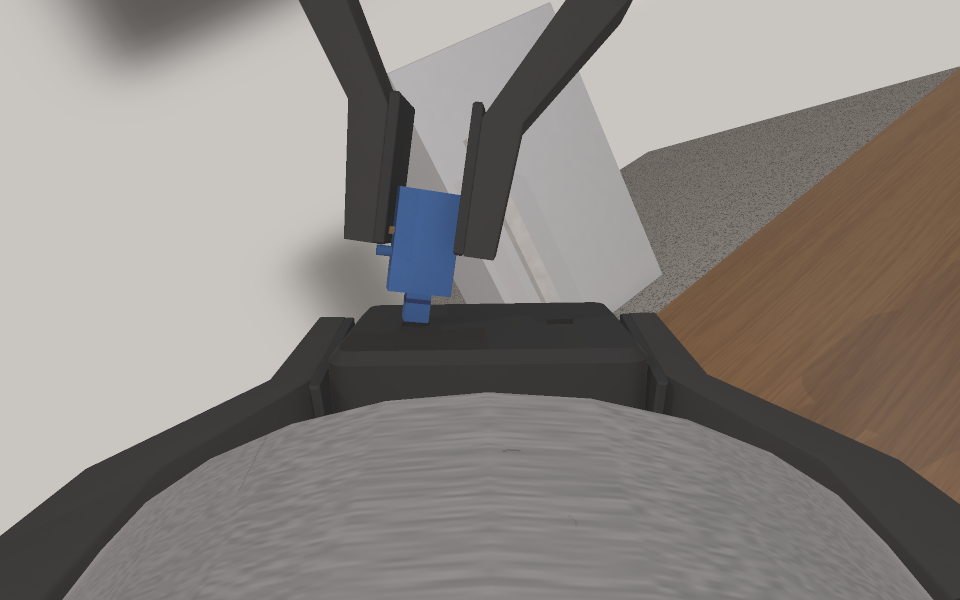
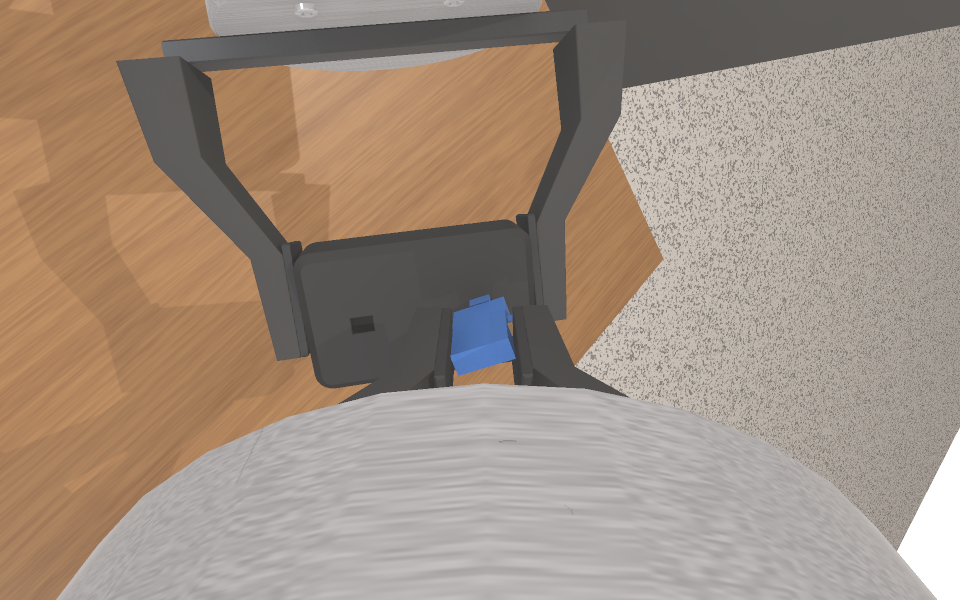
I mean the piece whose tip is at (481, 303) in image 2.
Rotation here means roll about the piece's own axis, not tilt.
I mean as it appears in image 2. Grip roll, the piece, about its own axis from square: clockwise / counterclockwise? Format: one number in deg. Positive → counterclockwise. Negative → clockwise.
18
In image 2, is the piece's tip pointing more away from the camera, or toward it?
Away
